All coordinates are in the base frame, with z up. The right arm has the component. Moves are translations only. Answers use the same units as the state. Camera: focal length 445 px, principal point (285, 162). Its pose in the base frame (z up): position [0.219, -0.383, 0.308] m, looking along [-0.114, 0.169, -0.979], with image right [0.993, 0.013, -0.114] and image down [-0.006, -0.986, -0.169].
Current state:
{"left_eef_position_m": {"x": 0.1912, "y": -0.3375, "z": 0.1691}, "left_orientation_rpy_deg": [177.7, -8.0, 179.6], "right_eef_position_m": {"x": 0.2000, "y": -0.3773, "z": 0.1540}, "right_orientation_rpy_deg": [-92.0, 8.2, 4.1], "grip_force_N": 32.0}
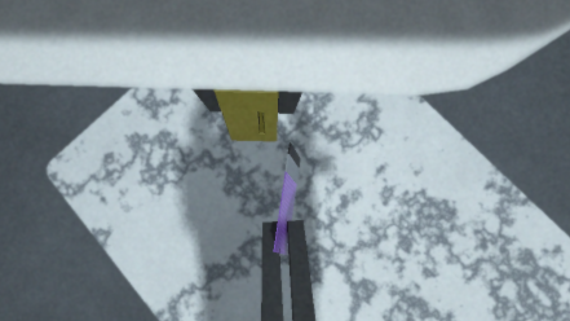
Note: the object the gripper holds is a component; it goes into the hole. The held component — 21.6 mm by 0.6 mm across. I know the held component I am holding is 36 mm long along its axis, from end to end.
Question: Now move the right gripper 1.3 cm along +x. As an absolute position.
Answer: {"x": 0.2130, "y": -0.3773, "z": 0.1540}
